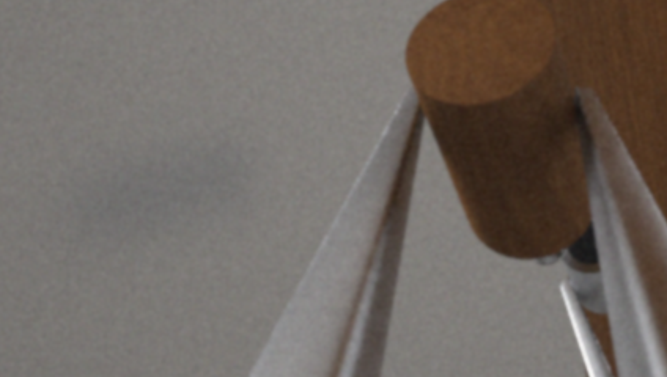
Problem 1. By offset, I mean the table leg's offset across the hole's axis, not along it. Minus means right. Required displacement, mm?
-10 mm

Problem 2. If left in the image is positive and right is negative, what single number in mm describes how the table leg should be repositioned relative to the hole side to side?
-10 mm

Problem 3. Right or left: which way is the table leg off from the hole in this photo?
It's off to the left.

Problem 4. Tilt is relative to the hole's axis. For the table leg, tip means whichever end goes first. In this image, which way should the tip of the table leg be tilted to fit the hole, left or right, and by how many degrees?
Right, 2 degrees

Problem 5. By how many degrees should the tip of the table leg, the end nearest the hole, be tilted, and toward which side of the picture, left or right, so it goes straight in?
2° to the right

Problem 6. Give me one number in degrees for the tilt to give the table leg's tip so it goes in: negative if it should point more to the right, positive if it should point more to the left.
-2°
